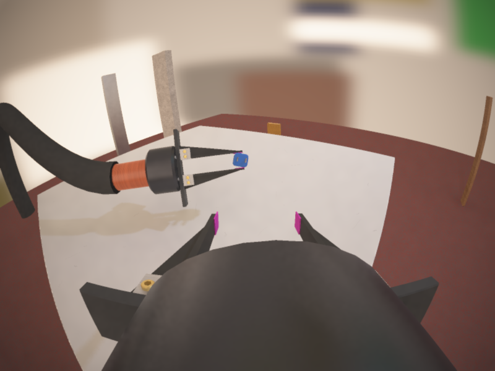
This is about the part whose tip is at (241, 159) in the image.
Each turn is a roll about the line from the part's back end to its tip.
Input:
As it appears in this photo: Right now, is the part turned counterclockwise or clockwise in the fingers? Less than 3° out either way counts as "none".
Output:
Clockwise

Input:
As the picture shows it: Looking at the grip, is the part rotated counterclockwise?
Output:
No
